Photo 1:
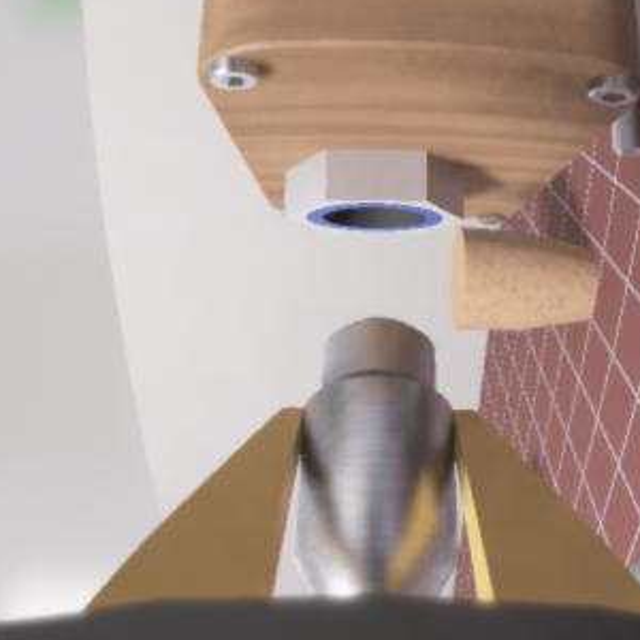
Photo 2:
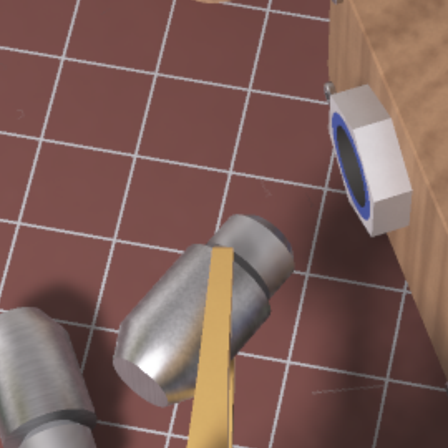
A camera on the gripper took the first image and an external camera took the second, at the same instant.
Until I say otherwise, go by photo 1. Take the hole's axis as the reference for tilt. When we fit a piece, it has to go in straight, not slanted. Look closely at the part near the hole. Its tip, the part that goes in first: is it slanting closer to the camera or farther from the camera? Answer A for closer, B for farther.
B

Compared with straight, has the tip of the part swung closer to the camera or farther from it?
farther

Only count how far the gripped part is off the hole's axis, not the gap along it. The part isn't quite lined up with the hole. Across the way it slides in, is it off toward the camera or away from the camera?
toward

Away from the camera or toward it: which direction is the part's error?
Toward the camera.
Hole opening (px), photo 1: [374, 218]
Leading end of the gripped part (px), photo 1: [379, 340]
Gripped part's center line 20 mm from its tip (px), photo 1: [377, 452]
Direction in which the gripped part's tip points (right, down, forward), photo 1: [0.01, -0.89, 0.46]
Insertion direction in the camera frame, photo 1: [0.01, -0.99, -0.11]
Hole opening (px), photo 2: [351, 166]
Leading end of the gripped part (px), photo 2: [269, 235]
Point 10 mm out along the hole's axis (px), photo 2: [307, 179]
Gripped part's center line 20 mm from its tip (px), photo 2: [211, 302]
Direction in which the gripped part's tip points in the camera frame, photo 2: [0.61, -0.71, 0.36]
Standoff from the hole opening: 22.0 mm
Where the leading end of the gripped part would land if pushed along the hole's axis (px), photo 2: [366, 206]
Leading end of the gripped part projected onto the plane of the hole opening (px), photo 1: [381, 206]

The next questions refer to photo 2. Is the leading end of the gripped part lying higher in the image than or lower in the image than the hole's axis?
Lower
